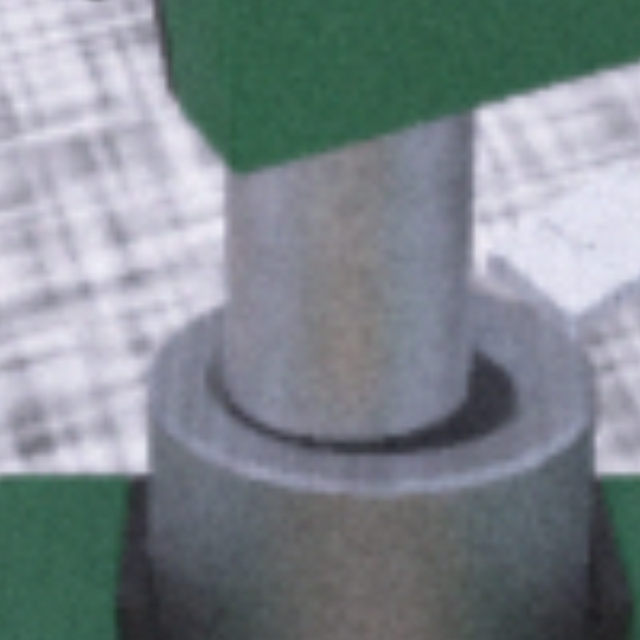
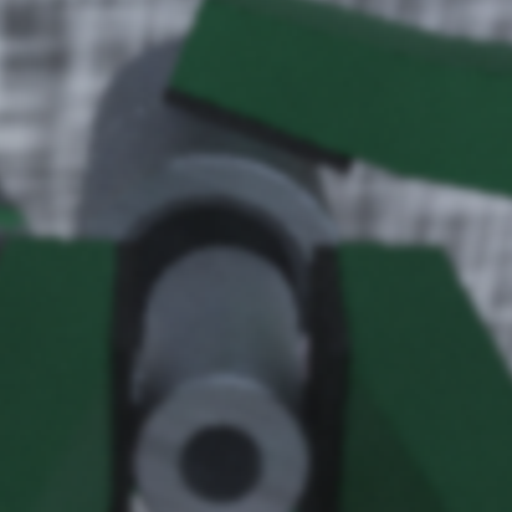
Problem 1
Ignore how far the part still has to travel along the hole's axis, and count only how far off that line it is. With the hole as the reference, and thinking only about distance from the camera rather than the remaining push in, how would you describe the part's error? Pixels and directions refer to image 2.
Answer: Further from the camera than the target
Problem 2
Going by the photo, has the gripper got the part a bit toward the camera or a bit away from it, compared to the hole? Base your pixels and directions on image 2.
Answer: A bit away from the camera, 1.7 mm.
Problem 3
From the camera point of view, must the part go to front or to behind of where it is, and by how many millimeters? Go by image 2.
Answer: To front, 1.7 mm
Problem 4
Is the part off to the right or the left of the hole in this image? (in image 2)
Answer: The right
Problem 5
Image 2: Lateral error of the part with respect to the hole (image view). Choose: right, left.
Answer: Right
